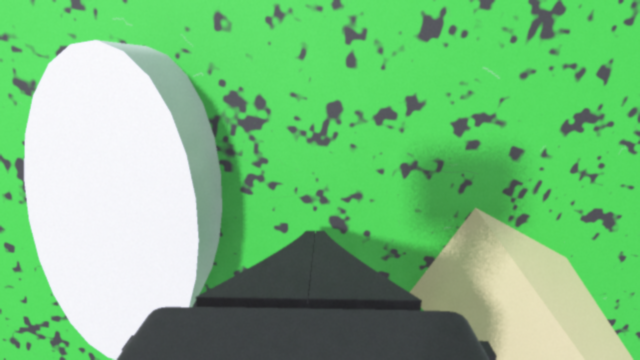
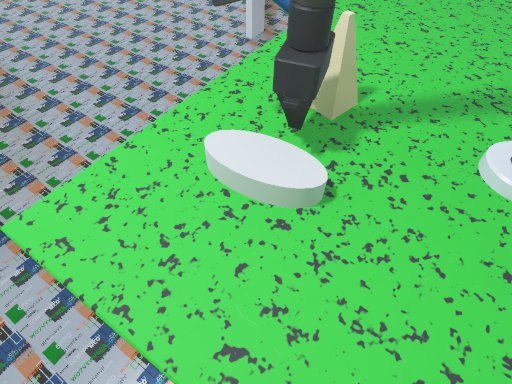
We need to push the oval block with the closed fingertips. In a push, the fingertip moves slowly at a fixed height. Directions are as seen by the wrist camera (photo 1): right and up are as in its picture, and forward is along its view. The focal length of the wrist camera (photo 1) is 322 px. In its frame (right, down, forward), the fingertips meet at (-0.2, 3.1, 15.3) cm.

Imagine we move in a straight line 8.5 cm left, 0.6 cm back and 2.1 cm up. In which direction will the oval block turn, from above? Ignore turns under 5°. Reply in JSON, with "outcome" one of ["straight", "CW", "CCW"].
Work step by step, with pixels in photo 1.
The push goes from (315, 244) to (129, 201).
In photo 1, it goes mostly left.
The center of mass is at (136, 213).
The push's line passes above the center of mass.
Pushing left, above the center of mass, turns it counterclockwise.
Answer: {"outcome": "CCW"}

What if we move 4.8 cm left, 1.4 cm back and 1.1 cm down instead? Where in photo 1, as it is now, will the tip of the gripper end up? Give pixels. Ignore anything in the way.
(203, 276)
